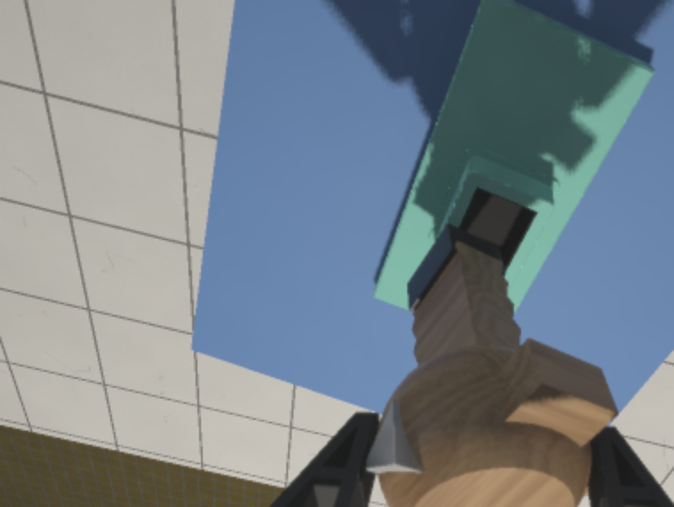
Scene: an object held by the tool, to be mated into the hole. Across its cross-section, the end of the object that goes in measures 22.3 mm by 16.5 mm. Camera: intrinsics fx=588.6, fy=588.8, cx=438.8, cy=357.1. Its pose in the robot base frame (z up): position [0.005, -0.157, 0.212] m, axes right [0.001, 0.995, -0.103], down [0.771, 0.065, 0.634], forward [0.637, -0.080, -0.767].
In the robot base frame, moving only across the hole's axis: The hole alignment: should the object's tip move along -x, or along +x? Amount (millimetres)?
-x, 4.4 mm

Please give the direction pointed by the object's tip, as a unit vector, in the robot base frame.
[-0.07, -0.18, -0.98]

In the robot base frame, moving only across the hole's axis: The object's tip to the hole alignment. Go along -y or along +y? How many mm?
+y, 10.1 mm

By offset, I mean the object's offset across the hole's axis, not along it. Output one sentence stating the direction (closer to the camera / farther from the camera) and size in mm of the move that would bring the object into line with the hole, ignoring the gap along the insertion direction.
Move it 5.1 mm closer to the camera.

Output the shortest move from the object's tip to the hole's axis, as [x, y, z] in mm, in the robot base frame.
[-4.4, 10.1, 0.0]

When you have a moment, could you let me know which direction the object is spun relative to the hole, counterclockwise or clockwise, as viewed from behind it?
Clockwise

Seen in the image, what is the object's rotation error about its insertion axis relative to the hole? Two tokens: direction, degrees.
clockwise 10

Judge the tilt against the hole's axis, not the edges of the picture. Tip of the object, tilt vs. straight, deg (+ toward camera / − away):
3°

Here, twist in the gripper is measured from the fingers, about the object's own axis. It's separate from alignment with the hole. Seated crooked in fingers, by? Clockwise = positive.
+32°

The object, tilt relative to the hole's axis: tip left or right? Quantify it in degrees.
Left, 11°

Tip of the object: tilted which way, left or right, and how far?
11° to the left

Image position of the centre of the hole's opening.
(489, 236)

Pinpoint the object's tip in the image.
(451, 263)

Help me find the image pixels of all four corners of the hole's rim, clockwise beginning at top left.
(477, 189), (535, 212), (500, 278), (447, 257)

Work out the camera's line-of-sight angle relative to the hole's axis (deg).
28°

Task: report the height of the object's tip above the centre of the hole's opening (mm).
9.1 mm

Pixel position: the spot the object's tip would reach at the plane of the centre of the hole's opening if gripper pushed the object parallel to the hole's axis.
(454, 247)

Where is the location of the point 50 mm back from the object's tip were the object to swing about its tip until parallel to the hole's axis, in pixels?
(431, 383)
